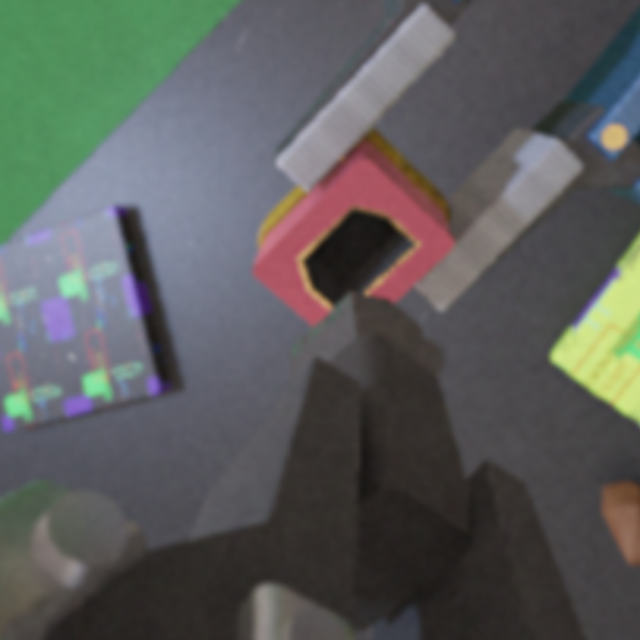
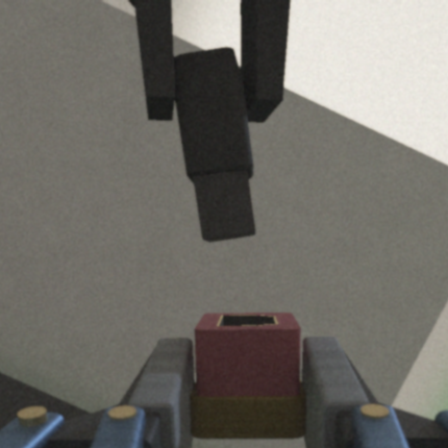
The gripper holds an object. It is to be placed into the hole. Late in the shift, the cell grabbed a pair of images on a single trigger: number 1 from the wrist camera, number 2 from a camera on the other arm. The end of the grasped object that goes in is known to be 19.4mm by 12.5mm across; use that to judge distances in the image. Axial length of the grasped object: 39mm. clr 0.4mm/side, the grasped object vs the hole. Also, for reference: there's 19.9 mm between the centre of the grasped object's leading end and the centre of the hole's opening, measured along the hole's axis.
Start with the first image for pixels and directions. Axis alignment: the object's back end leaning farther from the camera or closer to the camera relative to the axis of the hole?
Farther
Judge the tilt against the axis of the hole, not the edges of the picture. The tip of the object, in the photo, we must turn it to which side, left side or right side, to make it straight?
right
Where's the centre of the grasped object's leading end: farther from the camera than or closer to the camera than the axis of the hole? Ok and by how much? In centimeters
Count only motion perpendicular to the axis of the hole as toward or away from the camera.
Farther, 0.61 cm
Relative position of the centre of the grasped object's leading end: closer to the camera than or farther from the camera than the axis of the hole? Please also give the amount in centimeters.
Farther, 0.61 cm
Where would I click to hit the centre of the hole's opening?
(352, 257)
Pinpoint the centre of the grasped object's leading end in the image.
(349, 340)
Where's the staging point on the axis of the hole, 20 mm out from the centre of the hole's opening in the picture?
(350, 306)
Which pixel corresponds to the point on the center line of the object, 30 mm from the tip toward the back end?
(363, 492)
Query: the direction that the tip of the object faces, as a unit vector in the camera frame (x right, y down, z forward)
[-0.08, -0.39, 0.92]
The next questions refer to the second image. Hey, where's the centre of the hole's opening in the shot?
(247, 320)
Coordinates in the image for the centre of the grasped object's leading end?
(230, 237)
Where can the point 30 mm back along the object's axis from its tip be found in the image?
(212, 108)
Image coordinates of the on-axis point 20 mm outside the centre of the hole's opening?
(247, 236)
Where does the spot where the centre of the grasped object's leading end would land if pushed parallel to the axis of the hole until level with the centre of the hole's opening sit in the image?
(231, 318)
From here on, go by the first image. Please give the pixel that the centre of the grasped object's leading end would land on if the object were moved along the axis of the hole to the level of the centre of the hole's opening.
(352, 287)
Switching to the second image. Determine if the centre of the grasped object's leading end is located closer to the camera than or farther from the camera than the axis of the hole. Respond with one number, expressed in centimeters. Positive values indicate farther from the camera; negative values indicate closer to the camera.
0.45
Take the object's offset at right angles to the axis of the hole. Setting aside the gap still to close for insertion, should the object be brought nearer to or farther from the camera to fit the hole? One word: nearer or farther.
nearer
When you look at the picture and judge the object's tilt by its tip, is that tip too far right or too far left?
The tip is too far right.
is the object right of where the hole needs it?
no
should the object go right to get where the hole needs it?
yes
